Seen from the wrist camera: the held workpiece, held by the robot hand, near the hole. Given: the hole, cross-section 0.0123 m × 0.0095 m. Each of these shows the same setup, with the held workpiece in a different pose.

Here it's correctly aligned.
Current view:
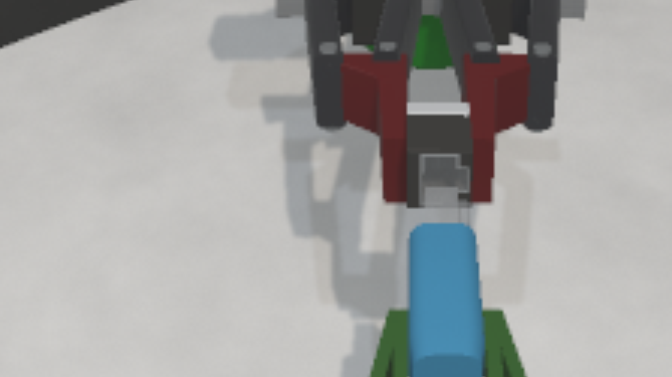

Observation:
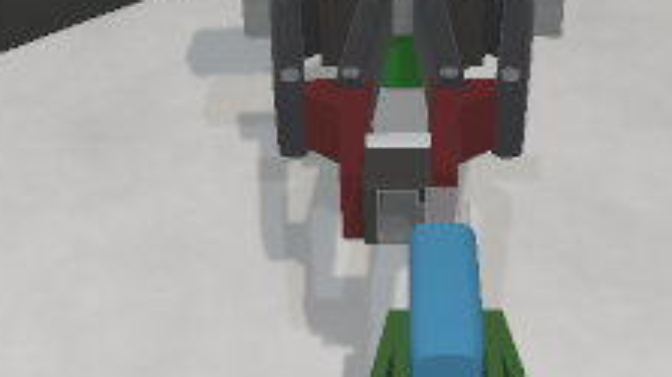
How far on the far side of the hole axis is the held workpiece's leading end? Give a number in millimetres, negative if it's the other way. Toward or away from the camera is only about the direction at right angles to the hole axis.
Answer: -1.9
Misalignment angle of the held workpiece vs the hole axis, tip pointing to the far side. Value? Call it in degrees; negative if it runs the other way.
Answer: 0
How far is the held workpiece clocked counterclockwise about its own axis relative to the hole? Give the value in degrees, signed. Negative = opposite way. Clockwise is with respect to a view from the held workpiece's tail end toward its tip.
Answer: 0
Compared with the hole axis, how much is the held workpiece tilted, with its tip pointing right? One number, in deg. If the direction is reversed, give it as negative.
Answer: 0
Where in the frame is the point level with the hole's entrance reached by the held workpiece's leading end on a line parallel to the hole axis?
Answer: [440, 208]

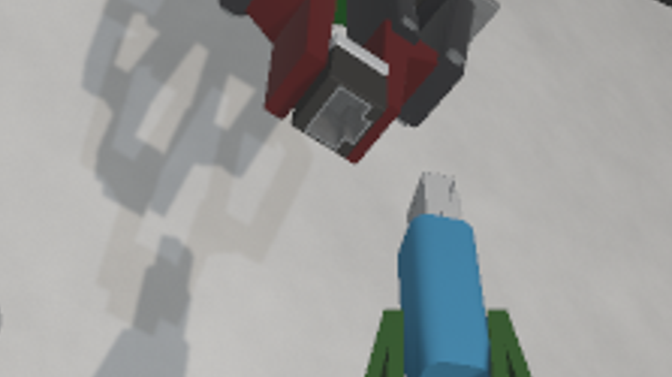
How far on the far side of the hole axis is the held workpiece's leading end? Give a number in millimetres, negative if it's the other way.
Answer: 10.3
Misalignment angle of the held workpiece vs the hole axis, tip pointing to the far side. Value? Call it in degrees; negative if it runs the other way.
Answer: -5
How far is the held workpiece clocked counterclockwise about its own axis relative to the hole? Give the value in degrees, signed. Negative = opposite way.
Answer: 21
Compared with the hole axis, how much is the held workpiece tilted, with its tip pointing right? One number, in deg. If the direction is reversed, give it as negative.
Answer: -3
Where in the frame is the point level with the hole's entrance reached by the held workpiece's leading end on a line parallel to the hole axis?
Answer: [429, 164]

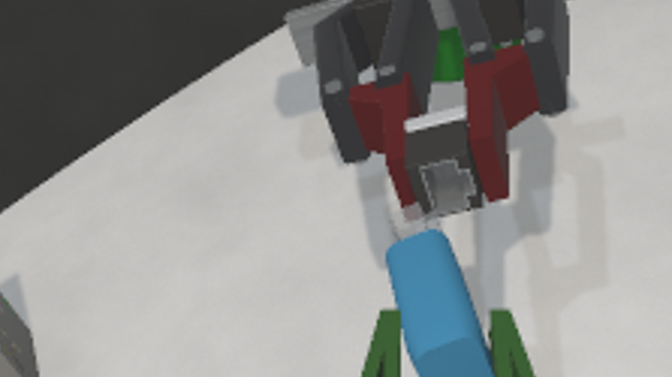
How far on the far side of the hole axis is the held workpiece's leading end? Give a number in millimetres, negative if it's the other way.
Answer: 1.5
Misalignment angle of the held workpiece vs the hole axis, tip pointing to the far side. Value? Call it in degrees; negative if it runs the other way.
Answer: 6
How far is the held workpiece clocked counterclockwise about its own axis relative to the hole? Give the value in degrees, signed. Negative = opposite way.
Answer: 4
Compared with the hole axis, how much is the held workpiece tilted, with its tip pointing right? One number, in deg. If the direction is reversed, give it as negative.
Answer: -8
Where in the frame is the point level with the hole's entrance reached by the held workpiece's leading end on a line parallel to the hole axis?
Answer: [413, 194]

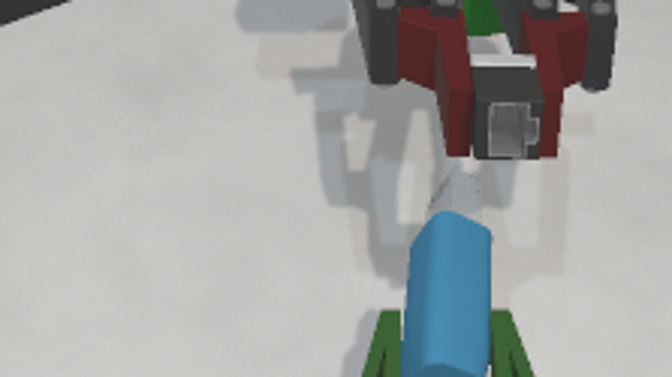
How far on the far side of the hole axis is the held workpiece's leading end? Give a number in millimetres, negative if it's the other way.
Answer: 6.0
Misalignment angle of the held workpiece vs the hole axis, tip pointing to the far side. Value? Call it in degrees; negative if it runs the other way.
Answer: -6
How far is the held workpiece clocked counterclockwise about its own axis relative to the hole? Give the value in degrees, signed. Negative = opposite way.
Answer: -27
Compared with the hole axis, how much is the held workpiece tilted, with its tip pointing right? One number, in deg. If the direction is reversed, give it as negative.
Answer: 5
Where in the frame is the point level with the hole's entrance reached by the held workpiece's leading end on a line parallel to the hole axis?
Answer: [451, 160]

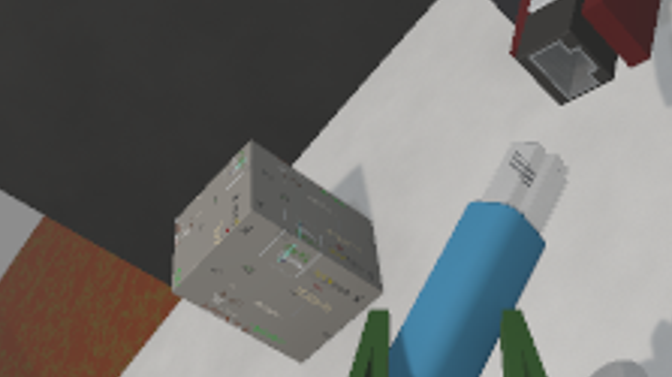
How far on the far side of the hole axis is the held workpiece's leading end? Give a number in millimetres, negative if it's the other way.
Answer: 5.0
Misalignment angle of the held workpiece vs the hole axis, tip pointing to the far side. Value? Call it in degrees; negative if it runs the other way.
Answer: -16
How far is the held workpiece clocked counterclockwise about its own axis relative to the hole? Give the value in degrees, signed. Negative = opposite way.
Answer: -11
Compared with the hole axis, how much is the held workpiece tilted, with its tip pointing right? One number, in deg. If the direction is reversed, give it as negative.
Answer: 13
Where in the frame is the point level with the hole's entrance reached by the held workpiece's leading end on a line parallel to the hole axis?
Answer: [556, 87]
